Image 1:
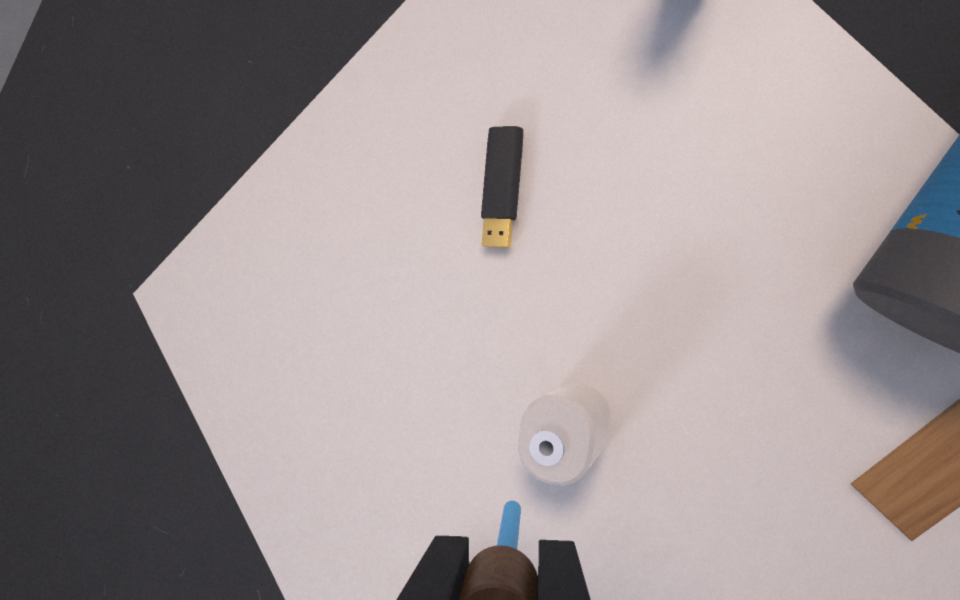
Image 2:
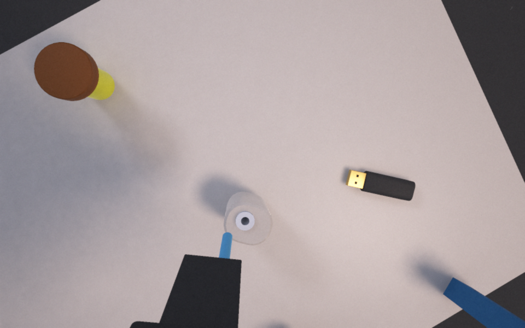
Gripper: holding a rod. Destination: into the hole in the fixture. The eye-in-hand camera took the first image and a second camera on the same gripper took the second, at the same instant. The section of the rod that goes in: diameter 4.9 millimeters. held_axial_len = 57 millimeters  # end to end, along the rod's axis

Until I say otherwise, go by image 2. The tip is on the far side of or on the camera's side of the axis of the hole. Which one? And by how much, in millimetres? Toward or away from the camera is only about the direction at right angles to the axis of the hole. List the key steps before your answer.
Image 2: tip at (227, 236), hole at (245, 221)
Image 1: tip at (512, 509), hole at (546, 448)
Let g be the gap along the axis, d the offset away from image 2's camera, and s the offset to the right in image 2
s ≈ -9.4 mm
In image 2 it looks 6.6 mm out along the axis: 0.27 g + 0.96 d + 0.09 s = 6.6
In image 1 it looks 17.9 mm out along the axis: 0.33 g - 0.76 d - 0.55 s = 17.9
Solving: g = 34.3 mm, d = -1.9 mm
Answer: camera's side, 1.9 mm
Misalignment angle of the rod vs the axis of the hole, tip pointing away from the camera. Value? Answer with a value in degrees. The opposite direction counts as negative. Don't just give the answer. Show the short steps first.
Tip at (227, 236)
10 mm back along its center line: (225, 248)
If it were straight, that would be at (226, 243)
The difference has a component of 5.6 px away from the camera
At about 2.12 px/mm, that's 5.6 / 2.12 = 2.6 mm
Its rear end leans asin(2.6 / 10) = 15° that way, so its tip points towards the camera
Answer: -15
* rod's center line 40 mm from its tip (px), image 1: (502, 579)
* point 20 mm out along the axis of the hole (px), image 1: (529, 462)
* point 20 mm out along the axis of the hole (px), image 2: (245, 231)
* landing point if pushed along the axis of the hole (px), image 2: (229, 218)
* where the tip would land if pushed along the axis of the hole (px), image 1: (544, 476)
